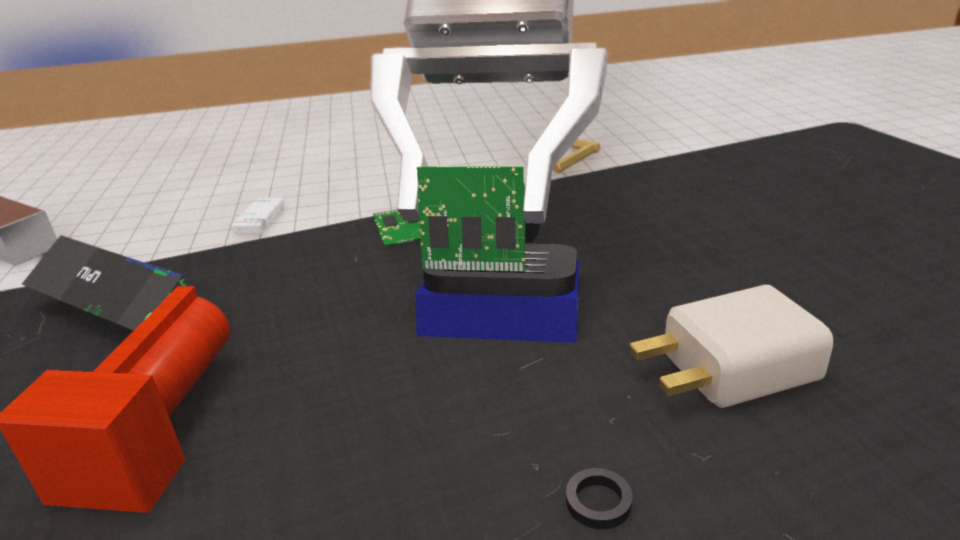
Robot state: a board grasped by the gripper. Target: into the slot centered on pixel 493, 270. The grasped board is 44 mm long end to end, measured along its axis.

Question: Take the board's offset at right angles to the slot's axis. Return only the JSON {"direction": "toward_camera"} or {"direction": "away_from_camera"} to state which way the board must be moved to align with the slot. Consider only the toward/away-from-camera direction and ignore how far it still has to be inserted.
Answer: {"direction": "away_from_camera"}
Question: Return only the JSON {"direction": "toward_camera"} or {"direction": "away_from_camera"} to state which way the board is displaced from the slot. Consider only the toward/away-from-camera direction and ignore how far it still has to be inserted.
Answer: {"direction": "toward_camera"}
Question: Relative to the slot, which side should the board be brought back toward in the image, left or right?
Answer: Right
